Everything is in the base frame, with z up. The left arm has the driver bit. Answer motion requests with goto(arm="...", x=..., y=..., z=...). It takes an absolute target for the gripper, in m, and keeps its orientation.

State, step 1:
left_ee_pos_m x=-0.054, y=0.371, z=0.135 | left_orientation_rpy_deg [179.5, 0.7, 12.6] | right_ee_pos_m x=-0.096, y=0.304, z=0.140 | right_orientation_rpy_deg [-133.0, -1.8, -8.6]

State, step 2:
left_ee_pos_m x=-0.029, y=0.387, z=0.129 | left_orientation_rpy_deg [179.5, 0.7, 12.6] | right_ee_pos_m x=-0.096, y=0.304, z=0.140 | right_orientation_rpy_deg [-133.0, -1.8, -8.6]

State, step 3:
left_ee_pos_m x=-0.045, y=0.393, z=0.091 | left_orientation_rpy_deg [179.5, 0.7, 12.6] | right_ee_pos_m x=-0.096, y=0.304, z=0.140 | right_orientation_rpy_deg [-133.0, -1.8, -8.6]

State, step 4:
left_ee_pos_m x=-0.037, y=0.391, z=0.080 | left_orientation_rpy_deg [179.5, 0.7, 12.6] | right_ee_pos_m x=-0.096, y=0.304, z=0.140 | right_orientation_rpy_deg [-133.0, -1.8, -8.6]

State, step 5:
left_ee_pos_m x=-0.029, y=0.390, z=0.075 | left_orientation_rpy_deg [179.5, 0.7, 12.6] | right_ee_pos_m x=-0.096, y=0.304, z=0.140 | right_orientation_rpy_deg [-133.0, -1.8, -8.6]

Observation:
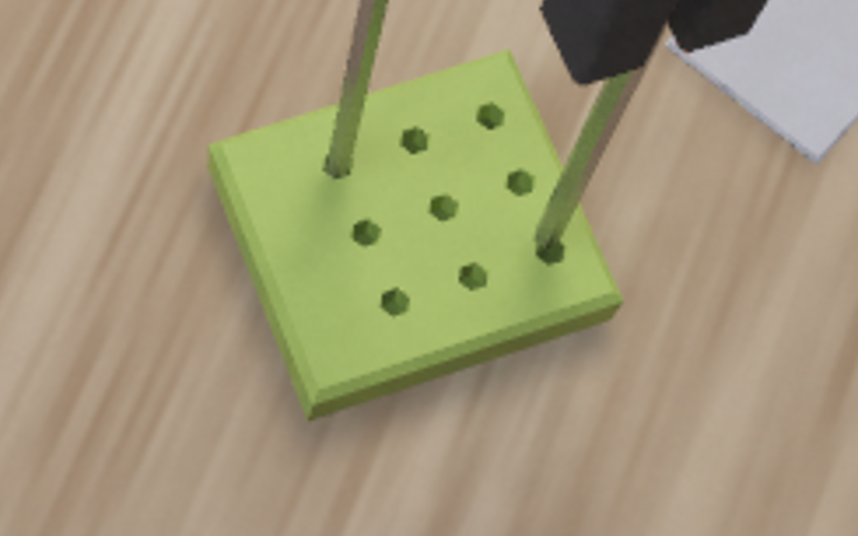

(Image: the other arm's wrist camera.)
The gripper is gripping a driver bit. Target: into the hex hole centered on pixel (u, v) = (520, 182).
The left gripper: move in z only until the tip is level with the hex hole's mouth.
goto(arm="left", x=-0.029, y=0.390, z=0.075)
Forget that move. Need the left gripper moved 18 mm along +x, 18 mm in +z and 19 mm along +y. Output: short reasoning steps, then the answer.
Now at x=-0.029, y=0.390, z=0.075
Move by x=0.018, y=0.019, z=0.018
x: -0.029 + 0.018 = -0.011
y: 0.390 + 0.019 = 0.409
z: 0.075 + 0.018 = 0.093
Answer: goto(arm="left", x=-0.011, y=0.409, z=0.093)
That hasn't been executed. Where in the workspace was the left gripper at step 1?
x=-0.054, y=0.371, z=0.135
